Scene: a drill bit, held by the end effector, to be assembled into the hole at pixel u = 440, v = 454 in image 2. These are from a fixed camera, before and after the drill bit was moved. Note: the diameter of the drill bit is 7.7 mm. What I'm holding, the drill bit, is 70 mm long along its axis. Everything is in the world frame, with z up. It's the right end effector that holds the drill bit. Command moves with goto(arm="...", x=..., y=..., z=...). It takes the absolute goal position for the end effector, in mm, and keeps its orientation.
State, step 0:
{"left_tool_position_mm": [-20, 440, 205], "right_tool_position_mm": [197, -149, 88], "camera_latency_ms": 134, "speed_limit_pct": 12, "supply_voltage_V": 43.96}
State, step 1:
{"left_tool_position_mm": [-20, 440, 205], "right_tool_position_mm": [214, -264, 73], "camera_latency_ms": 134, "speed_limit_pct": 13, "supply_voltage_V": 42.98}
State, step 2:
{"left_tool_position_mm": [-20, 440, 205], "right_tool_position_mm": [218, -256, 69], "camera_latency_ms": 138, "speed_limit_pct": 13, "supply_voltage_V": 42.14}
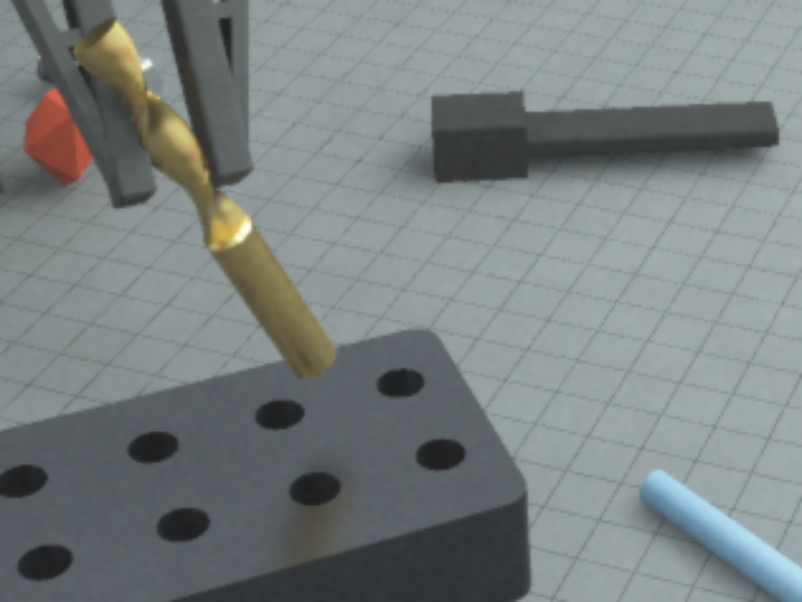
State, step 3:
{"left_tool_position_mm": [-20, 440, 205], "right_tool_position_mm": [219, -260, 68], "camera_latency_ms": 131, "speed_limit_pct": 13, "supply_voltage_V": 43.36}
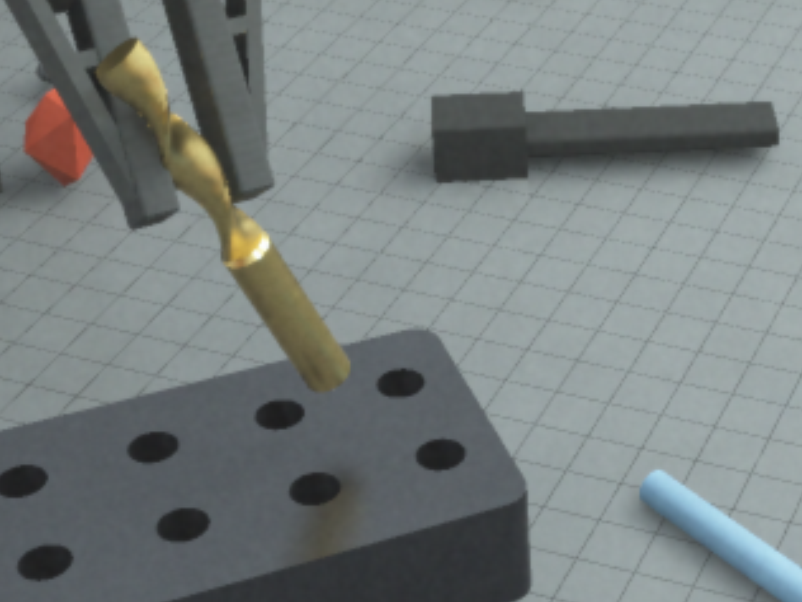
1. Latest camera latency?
131 ms
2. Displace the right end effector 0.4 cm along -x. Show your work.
Now at [219, -260, 68]
Move by [-4, 0, 0]
x: 219 - 4 = 215
y: -260 + 0 = -260
z: 68 + 0 = 68
Answer: goto(arm="right", x=215, y=-260, z=68)
